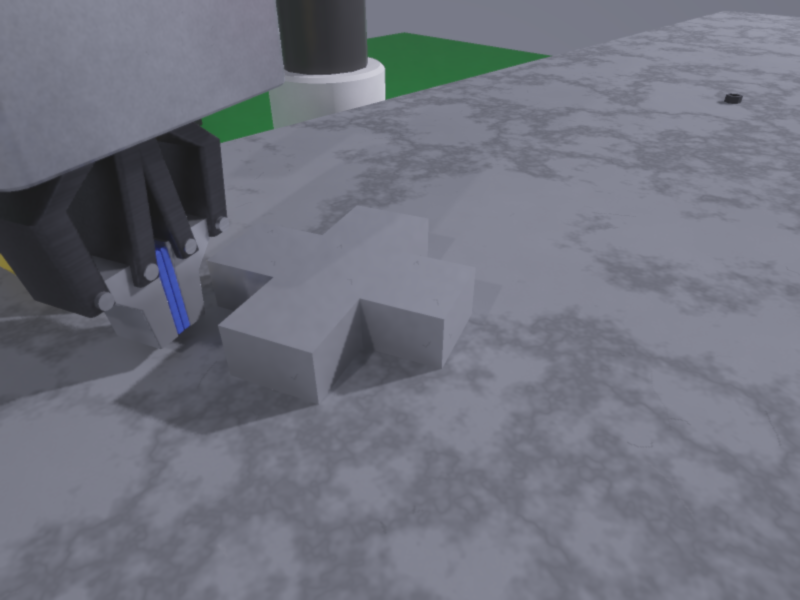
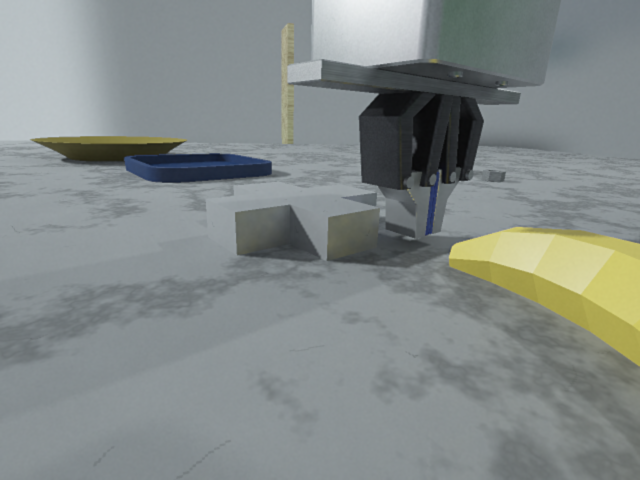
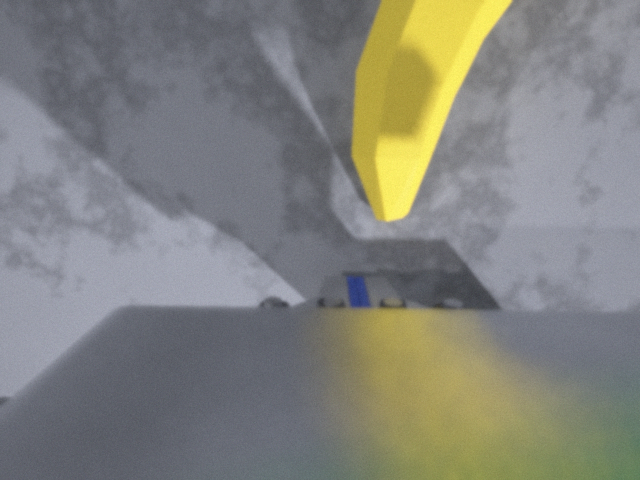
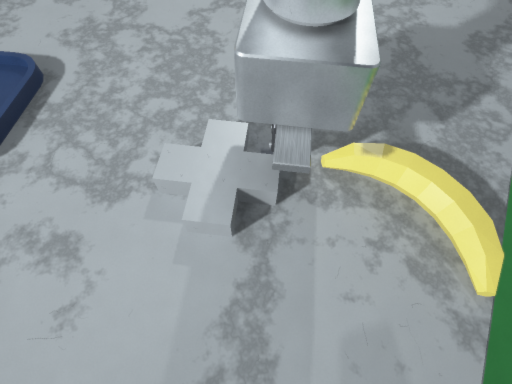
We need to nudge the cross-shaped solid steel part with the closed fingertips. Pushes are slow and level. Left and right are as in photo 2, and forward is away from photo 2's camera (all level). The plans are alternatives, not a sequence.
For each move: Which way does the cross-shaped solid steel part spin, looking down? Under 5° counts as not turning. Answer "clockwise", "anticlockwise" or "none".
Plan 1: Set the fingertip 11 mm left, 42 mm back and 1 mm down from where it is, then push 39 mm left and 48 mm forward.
none
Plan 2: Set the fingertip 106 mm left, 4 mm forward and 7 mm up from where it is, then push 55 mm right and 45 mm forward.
clockwise
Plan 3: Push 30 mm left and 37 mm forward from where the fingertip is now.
anticlockwise
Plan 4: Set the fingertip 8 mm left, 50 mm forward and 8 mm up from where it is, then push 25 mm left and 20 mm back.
none
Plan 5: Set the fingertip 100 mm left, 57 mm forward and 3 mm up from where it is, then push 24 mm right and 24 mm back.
none
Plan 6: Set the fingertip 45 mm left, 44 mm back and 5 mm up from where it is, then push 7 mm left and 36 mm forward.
anticlockwise
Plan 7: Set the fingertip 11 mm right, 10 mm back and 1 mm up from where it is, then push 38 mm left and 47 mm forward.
anticlockwise
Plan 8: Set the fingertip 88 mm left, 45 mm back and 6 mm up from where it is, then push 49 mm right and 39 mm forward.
anticlockwise
